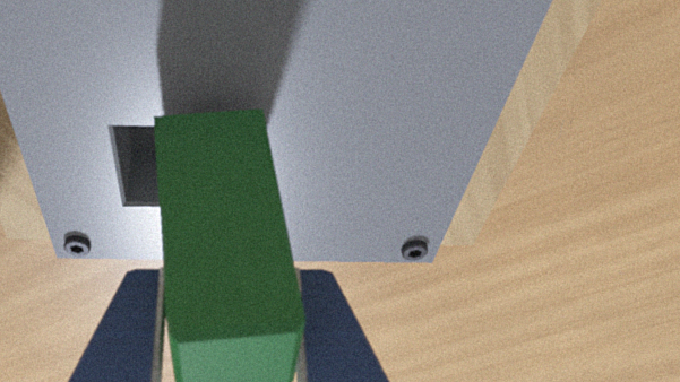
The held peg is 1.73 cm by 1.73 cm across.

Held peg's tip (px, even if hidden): (209, 148)
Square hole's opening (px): (172, 169)
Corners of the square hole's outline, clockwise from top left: (112, 128), (226, 130), (225, 205), (125, 204)
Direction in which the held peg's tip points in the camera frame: [-0.11, -0.83, 0.55]
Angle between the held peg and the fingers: 6 deg
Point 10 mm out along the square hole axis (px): (169, 210)
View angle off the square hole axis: 46 deg
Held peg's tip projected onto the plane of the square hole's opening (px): (209, 129)
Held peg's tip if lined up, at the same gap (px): (171, 187)

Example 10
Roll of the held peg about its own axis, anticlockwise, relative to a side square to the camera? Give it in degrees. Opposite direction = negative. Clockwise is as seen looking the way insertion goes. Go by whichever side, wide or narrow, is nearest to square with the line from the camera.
-4

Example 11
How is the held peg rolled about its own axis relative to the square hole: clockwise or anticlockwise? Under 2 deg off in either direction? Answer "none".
none

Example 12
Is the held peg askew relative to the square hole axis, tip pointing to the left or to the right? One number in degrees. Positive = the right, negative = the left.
-6

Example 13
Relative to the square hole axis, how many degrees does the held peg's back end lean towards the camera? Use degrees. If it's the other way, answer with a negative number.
1

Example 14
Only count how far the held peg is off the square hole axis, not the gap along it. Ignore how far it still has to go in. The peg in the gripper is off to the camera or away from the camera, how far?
To the camera, 10.4 mm.

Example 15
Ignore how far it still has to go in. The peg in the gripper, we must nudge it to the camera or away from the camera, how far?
Away from the camera, 10.4 mm.
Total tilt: 6 deg
